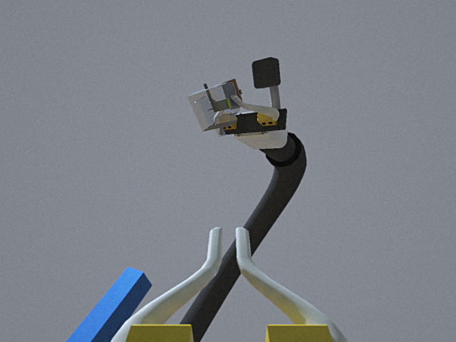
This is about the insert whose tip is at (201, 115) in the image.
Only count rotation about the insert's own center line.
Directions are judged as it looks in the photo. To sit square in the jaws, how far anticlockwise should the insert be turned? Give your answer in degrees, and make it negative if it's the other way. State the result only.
-5
